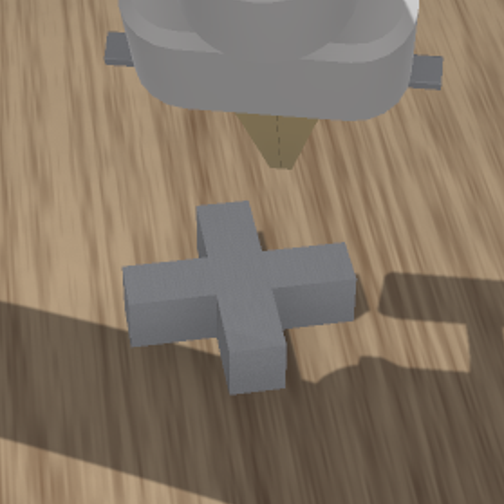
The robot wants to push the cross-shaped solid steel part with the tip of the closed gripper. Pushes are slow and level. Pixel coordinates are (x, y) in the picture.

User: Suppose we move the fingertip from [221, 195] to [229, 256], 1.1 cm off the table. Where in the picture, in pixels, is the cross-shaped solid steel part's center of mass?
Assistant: [239, 294]

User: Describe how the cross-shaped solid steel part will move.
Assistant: It slides along with almost no turn.
